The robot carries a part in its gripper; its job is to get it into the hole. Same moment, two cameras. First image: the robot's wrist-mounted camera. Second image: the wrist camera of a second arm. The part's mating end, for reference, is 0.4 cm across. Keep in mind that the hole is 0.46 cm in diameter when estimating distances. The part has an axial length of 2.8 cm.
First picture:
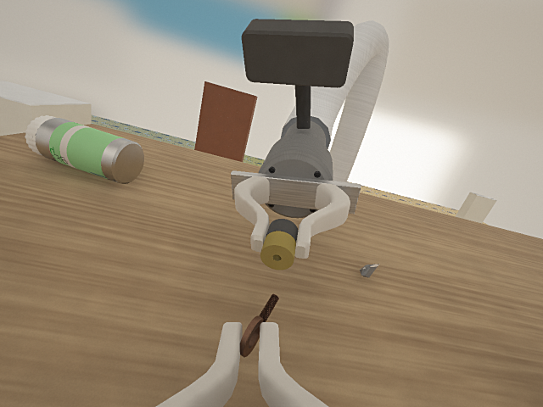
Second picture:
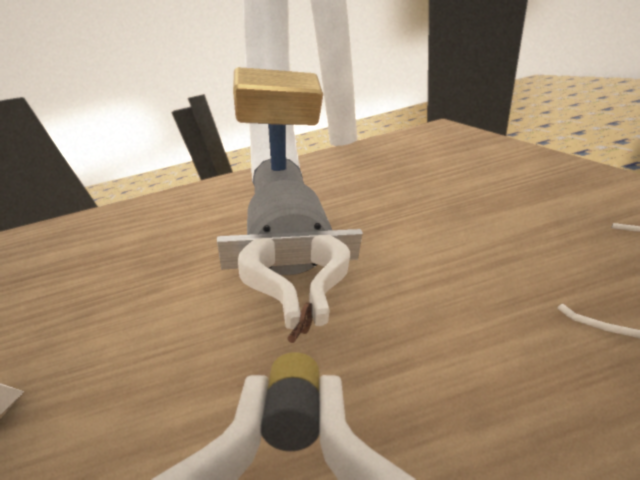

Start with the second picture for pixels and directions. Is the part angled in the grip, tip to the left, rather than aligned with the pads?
yes
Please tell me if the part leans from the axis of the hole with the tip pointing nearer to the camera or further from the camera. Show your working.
Tip at (291, 339)
20 mm back along its center line: (306, 318)
If it were straight, that would be at (294, 314)
The difference has a component of 1.8 px further from the camera
At about 1.64 px/mm, that's 1.8 / 1.64 = 1.1 mm
Its rear end leans asin(1.1 / 20) = 3° that way, so its tip points nearer to the camera
Answer: nearer
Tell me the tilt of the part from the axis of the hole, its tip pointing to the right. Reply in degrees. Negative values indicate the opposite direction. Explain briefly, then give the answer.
Tip at (291, 339)
20 mm back along its center line: (306, 318)
If it were straight, that would be at (294, 314)
The difference has a component of 12.3 px to the right
At about 1.92 px/mm, that's 12.3 / 1.92 = 6.4 mm
Its rear end leans asin(6.4 / 20) = 19° that way, so its tip points to the left
Answer: -19
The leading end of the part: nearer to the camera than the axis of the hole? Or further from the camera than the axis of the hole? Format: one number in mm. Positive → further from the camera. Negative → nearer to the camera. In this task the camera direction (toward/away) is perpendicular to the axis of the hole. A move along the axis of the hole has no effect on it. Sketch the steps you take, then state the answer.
The second picture: tip at (291, 339), hole at (295, 371)
The first picture: tip at (275, 296), hole at (276, 258)
Let g be the gap along the axis, d the offset away from the second picture's camera, and s the offset to the right in the second picture
s ≈ -3.0 mm
In the second picture it looks 13.3 mm out along the axis: 0.7 g - 0.72 d - 0.01 s = 13.3
In the first picture it looks 17.4 mm out along the axis: 0.72 g + 0.67 d + 0.16 s = 17.4
Solving: g = 22.0 mm, d = 3.0 mm
Answer: 3.0
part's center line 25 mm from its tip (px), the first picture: (245, 346)
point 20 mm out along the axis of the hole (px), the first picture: (269, 288)
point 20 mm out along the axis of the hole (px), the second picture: (298, 337)
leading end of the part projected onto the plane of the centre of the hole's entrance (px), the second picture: (286, 377)
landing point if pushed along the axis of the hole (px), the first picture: (282, 262)
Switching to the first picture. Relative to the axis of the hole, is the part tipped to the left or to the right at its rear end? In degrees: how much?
left, 18°
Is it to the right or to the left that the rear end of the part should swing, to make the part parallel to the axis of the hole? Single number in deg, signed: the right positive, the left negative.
18
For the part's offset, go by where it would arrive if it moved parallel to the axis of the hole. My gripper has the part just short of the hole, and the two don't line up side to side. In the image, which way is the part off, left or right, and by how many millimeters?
Right, 3.6 mm
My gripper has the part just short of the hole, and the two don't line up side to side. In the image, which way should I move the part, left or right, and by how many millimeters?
Left, 3.6 mm
